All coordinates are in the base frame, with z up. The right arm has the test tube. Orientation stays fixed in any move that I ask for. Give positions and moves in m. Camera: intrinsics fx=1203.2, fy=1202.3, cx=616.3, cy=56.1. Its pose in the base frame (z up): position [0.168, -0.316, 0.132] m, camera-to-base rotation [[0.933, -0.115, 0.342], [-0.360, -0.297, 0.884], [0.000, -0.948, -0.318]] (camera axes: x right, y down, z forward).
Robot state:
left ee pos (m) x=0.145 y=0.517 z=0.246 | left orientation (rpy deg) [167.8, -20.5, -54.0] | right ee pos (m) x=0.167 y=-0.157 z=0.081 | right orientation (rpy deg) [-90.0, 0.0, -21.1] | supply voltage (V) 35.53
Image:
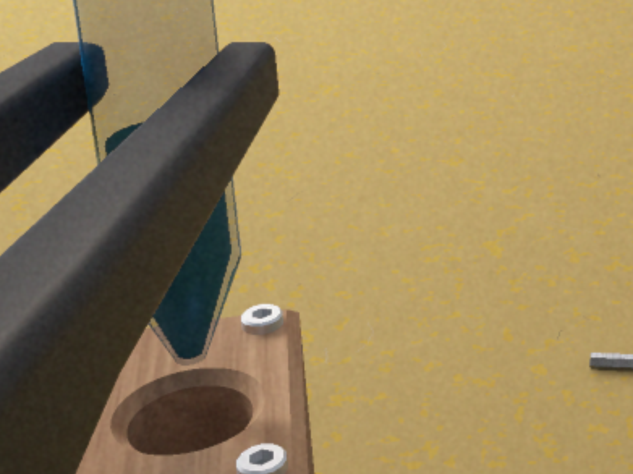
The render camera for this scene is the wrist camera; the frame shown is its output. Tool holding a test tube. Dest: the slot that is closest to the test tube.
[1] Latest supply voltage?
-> 35.53 V
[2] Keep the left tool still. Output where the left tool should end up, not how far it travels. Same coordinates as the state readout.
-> x=0.145 y=0.517 z=0.246
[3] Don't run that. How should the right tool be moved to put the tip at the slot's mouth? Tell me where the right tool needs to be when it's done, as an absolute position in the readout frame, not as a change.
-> x=0.166 y=-0.158 z=0.074
